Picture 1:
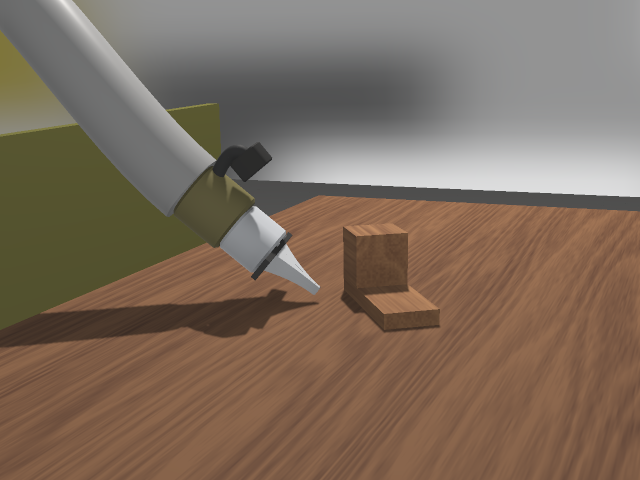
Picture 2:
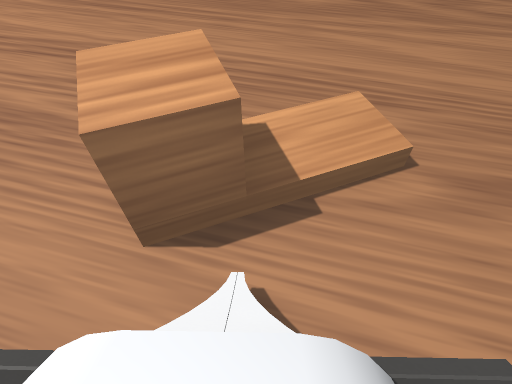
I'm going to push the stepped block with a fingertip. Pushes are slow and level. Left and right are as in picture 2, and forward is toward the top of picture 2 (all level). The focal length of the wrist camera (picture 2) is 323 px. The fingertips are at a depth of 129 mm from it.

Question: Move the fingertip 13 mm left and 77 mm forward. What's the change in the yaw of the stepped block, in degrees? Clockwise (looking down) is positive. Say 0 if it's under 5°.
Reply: 0
